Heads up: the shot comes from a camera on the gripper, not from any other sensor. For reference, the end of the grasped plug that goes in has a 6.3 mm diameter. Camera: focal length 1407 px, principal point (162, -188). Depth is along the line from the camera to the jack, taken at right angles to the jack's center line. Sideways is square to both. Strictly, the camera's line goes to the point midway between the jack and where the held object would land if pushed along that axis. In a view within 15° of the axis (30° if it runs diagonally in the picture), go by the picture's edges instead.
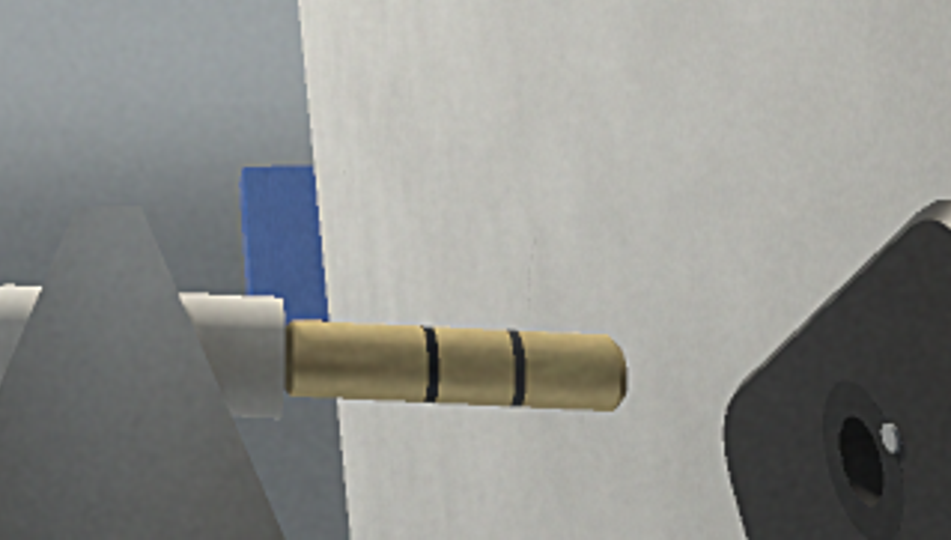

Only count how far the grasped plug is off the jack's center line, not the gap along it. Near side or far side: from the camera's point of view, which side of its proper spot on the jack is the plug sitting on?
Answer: Far side
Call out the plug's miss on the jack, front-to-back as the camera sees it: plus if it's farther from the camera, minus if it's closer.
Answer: +9.7 mm
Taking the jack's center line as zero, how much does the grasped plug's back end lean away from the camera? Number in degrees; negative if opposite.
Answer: 3
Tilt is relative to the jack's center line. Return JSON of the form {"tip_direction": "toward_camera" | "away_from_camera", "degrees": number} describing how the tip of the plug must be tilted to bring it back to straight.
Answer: {"tip_direction": "away_from_camera", "degrees": 3}
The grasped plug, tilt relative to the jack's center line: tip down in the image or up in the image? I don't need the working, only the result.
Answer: down
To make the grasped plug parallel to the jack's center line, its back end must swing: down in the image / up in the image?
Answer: down
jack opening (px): (861, 460)
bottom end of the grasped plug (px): (620, 373)
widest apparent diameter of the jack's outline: 92 px
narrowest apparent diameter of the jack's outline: 39 px
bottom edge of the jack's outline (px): (870, 505)
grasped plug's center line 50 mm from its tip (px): (56, 346)
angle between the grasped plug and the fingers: 94 degrees
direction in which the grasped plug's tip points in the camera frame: [1.00, 0.04, -0.02]
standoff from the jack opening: 15.3 mm
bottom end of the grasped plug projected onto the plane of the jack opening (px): (789, 368)
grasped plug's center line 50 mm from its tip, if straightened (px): (53, 391)
